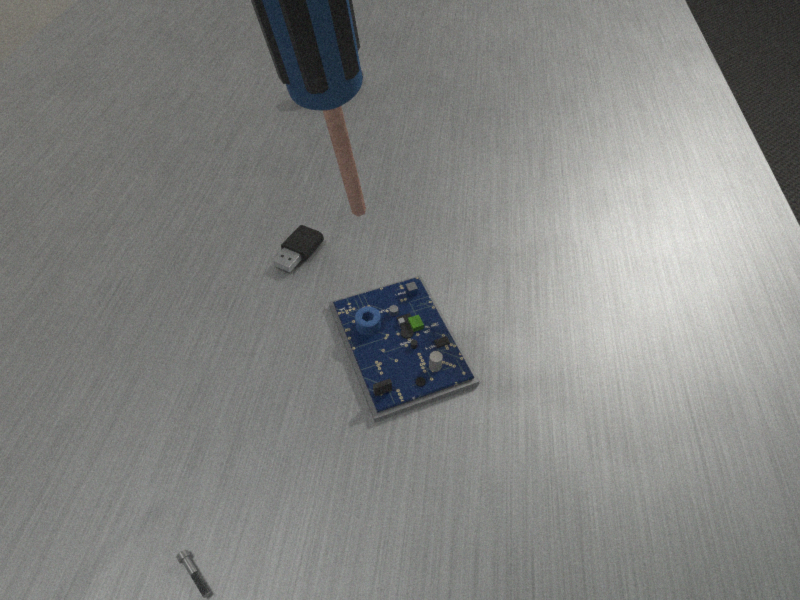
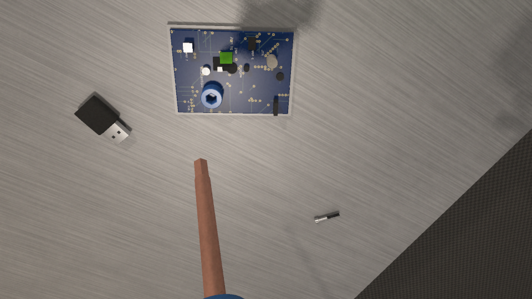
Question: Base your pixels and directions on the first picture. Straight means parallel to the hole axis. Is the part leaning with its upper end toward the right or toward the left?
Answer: Its upper end is leaning toward the left.
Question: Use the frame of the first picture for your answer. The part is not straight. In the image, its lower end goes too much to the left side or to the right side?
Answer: right
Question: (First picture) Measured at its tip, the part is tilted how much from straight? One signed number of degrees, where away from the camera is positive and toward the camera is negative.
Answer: +13°
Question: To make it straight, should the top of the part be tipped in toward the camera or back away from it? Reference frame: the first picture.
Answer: It should be tipped 13 degrees back away from the camera.
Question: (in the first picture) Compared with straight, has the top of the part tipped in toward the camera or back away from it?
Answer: It has tipped 13 degrees in toward the camera.
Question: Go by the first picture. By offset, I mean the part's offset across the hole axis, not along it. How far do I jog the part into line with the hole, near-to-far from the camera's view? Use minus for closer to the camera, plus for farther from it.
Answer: +3 mm
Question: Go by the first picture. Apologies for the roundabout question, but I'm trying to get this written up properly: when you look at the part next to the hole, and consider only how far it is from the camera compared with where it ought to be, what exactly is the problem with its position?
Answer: It's too close to the camera
